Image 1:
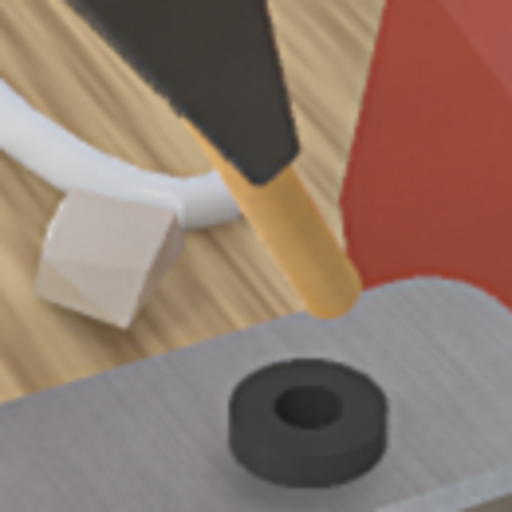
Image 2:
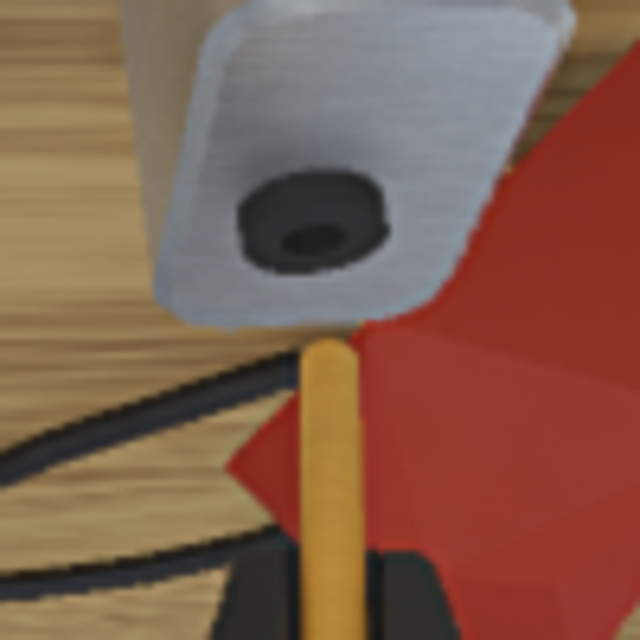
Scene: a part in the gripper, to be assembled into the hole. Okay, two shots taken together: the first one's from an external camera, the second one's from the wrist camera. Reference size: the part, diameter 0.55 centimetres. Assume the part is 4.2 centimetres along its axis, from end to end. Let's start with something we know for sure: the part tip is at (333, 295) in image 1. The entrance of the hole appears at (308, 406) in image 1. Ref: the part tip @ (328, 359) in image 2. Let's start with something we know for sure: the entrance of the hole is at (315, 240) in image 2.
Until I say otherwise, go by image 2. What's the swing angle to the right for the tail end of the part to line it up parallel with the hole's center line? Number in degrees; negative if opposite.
4
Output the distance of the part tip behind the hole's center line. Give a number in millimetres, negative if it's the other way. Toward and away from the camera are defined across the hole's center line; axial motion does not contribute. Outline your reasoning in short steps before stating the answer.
Image 2: leading end at (328, 359), hole at (315, 240)
Image 1: leading end at (333, 295), hole at (308, 406)
Let g be the gap along the axis, d the offset away from image 2's camera, and s the offset to the right in image 2
s ≈ -0.4 mm
In image 2 it looks 11.2 mm out along the axis: 0.89 g + 0.45 d = 11.2
In image 1 it looks 1.9 mm across the axis (right is positive): 0.73 d - 0.68 s = 1.9
Solving: g = 11.5 mm, d = 2.2 mm
So: 2.2
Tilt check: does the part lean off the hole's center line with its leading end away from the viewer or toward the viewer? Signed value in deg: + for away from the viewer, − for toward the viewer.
30
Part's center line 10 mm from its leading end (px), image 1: (298, 238)
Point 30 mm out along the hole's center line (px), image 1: (315, 121)
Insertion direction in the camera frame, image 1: [-0.04, 0.79, 0.61]
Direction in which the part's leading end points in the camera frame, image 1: [0.27, 0.45, 0.85]
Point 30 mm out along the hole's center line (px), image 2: (358, 536)
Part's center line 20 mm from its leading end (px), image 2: (331, 497)
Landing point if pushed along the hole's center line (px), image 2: (313, 251)
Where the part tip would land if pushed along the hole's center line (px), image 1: (330, 398)
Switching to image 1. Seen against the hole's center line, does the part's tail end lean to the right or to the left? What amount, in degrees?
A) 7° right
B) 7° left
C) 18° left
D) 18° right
C
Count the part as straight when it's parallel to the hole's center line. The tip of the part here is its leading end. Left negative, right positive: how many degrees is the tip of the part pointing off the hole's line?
18°
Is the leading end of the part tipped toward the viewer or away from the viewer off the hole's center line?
Away
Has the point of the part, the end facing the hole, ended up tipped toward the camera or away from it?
Away from it
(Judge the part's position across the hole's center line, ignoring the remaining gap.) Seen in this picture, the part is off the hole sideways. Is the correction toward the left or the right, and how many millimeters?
Toward the left, 1.9 mm
